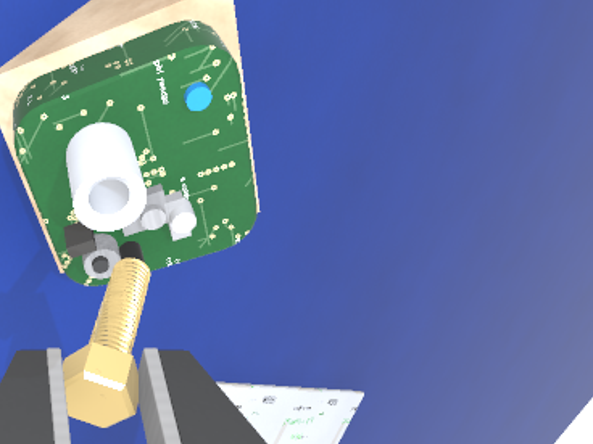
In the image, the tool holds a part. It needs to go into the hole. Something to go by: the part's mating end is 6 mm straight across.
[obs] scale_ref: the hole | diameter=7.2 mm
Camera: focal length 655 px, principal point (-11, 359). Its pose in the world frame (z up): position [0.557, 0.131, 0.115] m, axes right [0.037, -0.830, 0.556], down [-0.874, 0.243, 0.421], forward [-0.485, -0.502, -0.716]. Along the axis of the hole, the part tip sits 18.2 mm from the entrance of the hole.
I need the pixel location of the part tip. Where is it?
(131, 272)

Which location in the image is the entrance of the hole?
(109, 201)

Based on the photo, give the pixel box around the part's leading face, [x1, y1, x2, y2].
[113, 257, 150, 287]

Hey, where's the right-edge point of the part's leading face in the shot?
(150, 271)

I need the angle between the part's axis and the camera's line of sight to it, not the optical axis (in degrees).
38.5

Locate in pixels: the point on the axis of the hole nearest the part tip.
(125, 266)

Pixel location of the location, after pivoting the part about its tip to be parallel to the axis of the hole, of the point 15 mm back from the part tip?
(147, 340)

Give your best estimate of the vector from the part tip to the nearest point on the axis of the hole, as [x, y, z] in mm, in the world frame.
[1.1, 1.2, -0.4]

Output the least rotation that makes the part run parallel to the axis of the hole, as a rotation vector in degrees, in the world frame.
[18, 4, 4]

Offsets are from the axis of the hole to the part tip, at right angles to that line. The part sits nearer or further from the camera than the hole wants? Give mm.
Further, 1.5 mm.

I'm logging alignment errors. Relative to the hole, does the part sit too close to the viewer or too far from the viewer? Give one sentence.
It sits too far from the viewer.

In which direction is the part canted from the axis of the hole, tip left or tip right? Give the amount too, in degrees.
17.7 degrees right

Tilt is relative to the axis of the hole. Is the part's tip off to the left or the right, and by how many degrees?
The right, 17.7°

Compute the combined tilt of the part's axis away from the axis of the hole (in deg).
18.4

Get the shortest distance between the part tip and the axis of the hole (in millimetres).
1.7
